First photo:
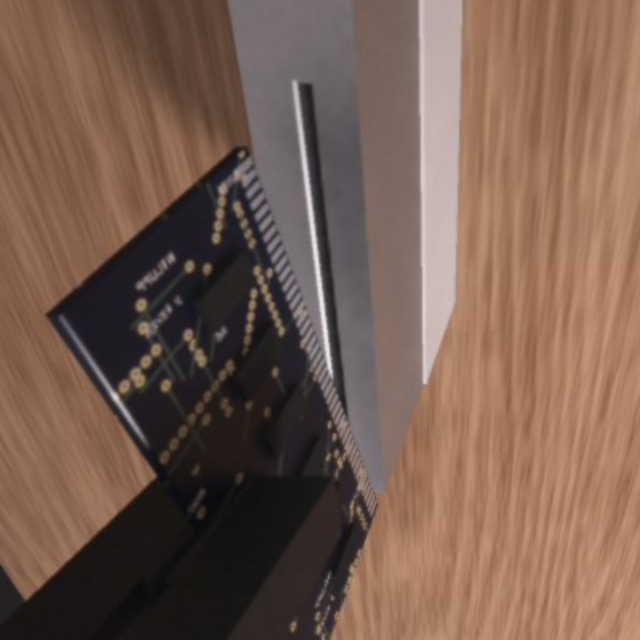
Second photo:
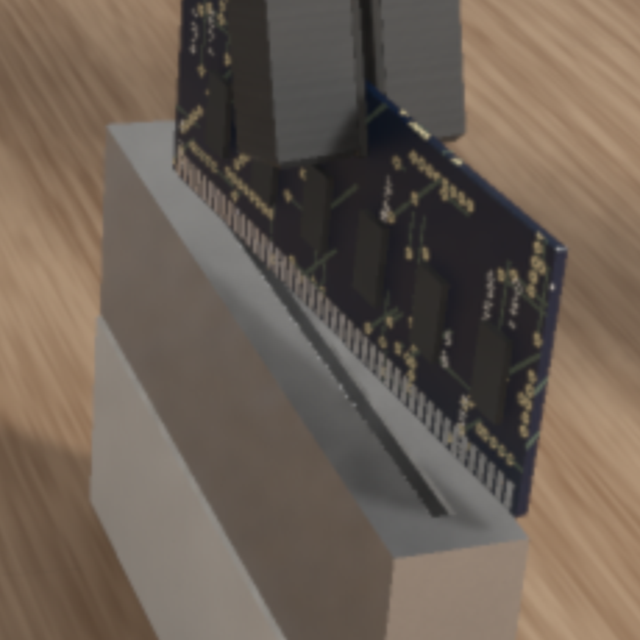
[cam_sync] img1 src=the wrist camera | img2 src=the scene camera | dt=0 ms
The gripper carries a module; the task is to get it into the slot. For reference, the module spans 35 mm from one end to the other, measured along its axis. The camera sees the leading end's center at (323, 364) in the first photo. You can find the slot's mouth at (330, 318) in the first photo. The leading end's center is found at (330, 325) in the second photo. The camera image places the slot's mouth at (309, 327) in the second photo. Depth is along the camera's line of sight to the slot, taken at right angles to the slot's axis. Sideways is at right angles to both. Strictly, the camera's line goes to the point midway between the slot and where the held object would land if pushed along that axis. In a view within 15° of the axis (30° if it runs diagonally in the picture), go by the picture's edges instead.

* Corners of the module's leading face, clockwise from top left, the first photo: (242, 159), (252, 159), (376, 497), (369, 497)
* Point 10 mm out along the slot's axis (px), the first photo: (306, 357)
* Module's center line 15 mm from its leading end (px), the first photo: (285, 433)
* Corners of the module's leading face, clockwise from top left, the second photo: (179, 177), (189, 176), (516, 506), (504, 509)
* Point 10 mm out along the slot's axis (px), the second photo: (314, 259)
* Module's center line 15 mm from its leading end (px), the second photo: (340, 221)
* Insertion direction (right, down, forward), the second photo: [-0.11, 0.87, 0.48]
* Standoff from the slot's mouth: 4.4 mm
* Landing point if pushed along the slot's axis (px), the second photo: (328, 354)
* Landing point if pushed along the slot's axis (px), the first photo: (332, 347)
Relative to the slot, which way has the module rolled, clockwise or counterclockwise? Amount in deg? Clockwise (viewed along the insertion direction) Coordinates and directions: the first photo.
8° counterclockwise
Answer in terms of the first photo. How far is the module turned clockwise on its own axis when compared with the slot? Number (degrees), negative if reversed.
-8
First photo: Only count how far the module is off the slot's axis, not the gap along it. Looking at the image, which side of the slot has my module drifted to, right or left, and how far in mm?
Right, 3.1 mm
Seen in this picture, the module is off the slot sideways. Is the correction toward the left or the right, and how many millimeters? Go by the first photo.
Toward the left, 3.1 mm
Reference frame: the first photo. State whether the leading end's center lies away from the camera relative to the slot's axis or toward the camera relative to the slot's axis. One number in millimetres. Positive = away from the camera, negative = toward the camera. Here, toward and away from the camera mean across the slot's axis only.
6.9
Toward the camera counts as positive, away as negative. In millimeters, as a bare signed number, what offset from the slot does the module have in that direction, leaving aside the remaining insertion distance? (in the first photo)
-6.9
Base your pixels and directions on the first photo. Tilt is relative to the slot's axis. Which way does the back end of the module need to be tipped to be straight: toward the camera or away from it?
The back end needs to be tipped toward the camera.
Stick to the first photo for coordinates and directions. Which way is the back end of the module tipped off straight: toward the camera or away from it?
The back end is tipped away from the camera.
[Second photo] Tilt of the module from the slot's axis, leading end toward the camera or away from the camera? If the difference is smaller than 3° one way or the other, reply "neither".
neither
